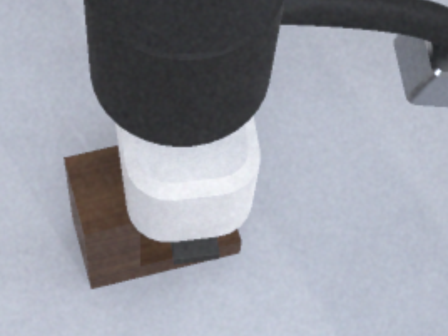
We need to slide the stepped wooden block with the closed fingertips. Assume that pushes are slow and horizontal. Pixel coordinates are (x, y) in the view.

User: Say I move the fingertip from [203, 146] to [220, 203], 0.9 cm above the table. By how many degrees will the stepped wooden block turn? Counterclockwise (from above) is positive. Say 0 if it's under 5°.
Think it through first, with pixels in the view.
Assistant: In the view, it goes mostly down.
The center of mass is at [128, 221]. Projected to the push's height, it's at [128, 234].
The push's line passes right of the center of mass.
Pushing down, right of the center of mass, turns it clockwise.
Answer: -23
